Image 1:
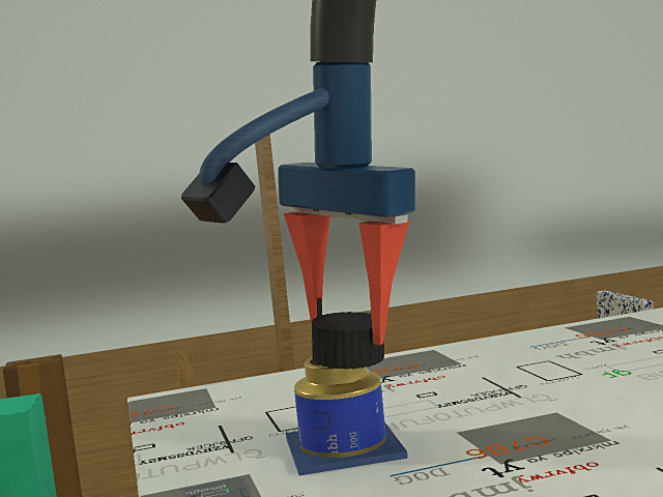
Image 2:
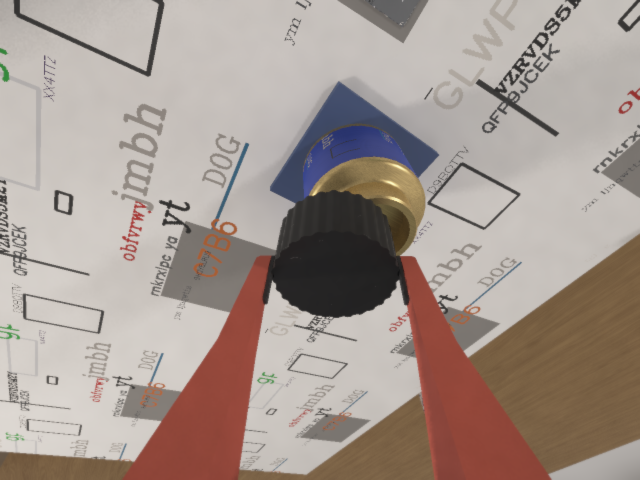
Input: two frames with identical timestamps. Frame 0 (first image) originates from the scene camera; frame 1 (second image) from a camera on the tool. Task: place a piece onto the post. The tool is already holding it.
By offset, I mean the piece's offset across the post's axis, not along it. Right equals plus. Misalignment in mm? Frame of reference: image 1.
10.8 mm
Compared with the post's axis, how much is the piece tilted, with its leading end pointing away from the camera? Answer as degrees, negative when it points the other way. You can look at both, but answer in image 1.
4
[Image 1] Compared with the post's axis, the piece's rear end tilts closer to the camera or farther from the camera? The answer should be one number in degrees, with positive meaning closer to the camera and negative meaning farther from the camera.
4
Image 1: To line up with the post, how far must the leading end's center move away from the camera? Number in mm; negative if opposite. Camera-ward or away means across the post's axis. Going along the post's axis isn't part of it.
18.4
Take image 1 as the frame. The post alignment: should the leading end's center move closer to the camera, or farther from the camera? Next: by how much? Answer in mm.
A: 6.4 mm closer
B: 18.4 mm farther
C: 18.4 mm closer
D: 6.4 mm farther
B
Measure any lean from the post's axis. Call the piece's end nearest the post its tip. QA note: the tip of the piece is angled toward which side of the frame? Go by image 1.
Left
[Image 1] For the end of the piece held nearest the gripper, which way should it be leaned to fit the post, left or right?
left
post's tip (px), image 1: [334, 359]
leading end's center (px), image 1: [348, 357]
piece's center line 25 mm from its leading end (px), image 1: [347, 327]
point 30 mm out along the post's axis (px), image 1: [331, 323]
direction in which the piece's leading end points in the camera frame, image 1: [0.02, 0.98, 0.19]
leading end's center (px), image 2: [335, 236]
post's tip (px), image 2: [371, 235]
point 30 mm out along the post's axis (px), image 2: [383, 275]
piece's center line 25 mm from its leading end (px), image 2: [335, 271]
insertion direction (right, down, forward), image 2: [-0.07, -0.63, 0.77]
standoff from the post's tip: 5.2 mm
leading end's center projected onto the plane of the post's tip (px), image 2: [334, 230]
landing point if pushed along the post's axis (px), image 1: [348, 363]
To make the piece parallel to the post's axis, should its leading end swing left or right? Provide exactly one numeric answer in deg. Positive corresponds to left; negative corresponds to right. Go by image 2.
6
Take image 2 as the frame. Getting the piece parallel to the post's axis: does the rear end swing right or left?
right
